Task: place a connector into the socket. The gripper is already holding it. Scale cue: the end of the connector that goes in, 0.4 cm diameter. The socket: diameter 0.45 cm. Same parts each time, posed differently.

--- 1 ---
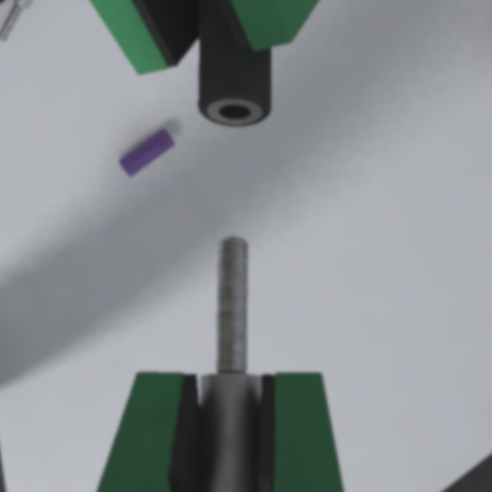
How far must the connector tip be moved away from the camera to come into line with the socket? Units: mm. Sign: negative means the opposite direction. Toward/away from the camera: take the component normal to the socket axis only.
0.0
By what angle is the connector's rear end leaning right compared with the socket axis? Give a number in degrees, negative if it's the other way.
0.0
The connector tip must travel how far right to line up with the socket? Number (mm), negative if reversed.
0.0
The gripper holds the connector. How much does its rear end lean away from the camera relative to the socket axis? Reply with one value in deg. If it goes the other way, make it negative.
0.0
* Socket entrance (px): (234, 111)
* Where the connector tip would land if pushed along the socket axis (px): (234, 111)
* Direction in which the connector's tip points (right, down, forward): [0.00, -0.99, 0.14]
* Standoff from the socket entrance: 17.7 mm

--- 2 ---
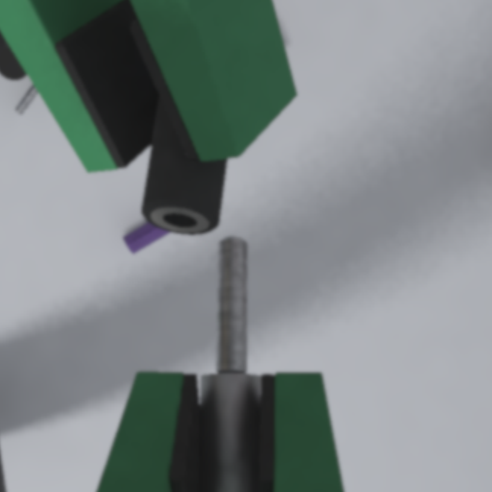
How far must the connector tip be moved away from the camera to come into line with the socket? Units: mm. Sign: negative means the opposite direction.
-2.7
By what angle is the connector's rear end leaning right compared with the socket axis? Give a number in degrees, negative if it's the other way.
6.3
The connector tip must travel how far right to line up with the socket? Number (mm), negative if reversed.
-7.0
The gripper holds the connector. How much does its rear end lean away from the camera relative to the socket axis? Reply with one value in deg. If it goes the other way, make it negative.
5.6
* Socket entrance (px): (180, 220)
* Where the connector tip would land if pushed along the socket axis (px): (233, 236)
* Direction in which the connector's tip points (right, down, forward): [0.00, -0.99, 0.14]
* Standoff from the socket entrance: 0.4 mm

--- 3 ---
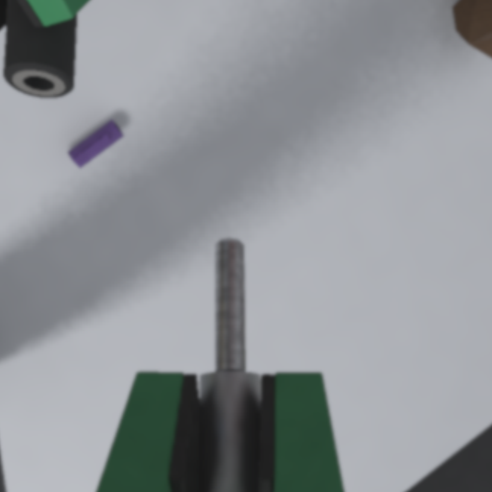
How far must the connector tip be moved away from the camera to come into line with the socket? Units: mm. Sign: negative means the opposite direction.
12.9
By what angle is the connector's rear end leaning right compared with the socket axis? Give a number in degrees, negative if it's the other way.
0.5
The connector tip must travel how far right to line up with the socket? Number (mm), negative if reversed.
-26.7
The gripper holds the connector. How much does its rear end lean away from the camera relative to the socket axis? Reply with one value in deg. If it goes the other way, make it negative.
-3.0
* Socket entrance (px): (39, 83)
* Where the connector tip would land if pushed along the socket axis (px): (231, 59)
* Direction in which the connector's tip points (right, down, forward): [-0.02, -0.98, 0.19]
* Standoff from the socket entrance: 25.9 mm

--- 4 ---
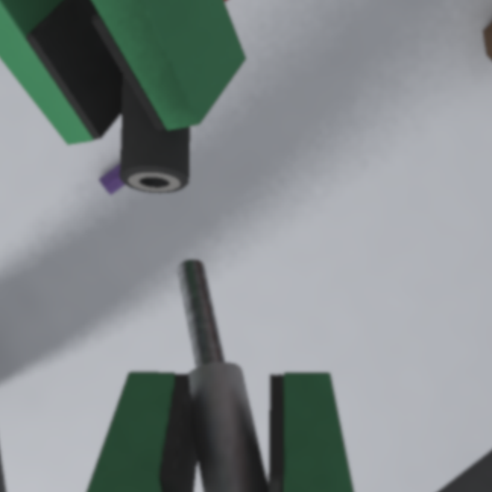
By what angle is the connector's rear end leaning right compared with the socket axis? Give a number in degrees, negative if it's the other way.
9.9
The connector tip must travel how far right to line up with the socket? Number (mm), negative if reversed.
-5.3
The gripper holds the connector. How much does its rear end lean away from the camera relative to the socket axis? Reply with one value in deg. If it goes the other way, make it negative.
-21.7
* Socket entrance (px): (154, 182)
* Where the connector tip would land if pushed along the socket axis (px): (191, 182)
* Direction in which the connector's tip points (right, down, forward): [-0.23, -0.86, 0.46]
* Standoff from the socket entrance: 12.1 mm

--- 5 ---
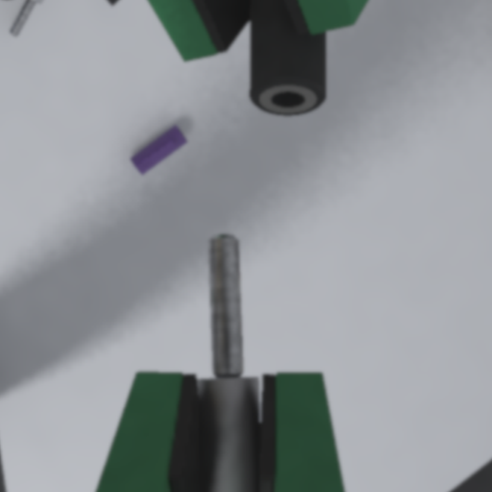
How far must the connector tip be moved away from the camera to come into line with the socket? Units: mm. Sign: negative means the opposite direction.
-1.9
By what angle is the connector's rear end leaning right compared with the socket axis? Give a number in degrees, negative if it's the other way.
2.5
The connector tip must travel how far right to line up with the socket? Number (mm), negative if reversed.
8.1
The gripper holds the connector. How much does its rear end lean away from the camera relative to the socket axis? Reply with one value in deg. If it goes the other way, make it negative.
7.4
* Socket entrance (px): (287, 99)
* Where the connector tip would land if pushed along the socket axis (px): (225, 105)
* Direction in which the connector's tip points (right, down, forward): [-0.04, -1.00, 0.01]
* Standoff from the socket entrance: 17.6 mm

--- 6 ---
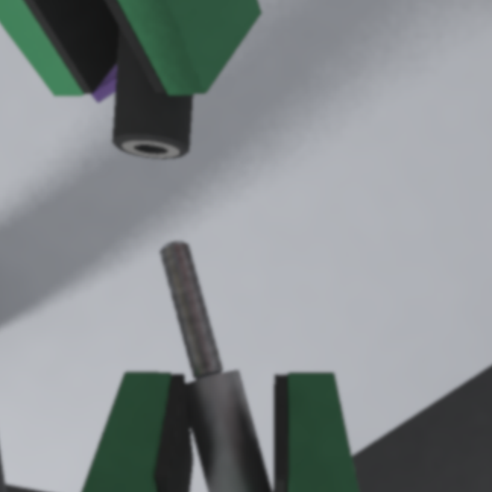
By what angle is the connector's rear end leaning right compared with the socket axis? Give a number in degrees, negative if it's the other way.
18.1
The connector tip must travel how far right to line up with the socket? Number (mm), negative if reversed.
-3.6
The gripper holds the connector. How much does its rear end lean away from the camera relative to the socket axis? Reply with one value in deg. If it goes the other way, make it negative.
-8.4
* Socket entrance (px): (151, 149)
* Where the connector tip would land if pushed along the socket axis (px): (179, 151)
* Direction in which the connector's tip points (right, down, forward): [-0.27, -0.96, 0.09]
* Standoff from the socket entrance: 12.1 mm

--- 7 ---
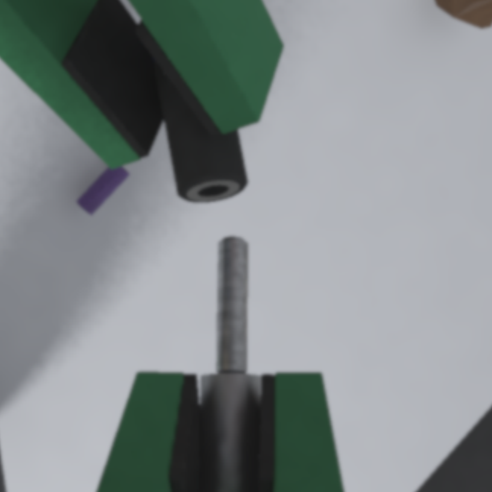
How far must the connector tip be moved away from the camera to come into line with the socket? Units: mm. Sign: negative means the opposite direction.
3.6
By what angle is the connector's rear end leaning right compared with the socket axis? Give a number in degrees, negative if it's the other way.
-11.0
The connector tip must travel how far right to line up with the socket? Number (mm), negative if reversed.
-1.4
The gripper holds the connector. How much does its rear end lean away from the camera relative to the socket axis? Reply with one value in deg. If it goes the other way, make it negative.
-0.9
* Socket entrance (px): (213, 190)
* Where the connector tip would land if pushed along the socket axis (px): (221, 179)
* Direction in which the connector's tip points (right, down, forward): [0.00, -0.99, 0.14]
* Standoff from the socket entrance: 8.3 mm

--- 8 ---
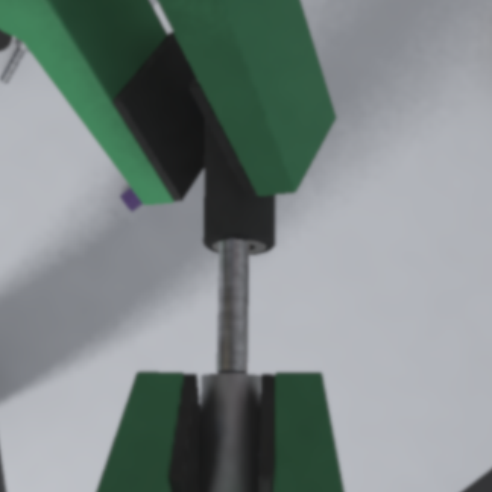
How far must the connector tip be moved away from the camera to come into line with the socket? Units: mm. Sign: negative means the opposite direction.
4.2
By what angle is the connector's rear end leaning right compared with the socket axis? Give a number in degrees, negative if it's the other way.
-0.3
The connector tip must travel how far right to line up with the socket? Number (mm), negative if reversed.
0.7
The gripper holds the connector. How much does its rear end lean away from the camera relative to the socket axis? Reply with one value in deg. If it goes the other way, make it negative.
0.1
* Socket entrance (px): (239, 246)
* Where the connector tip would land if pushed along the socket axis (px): (234, 238)
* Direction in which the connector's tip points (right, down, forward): [0.01, -0.99, 0.14]
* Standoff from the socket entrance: 0.2 mm
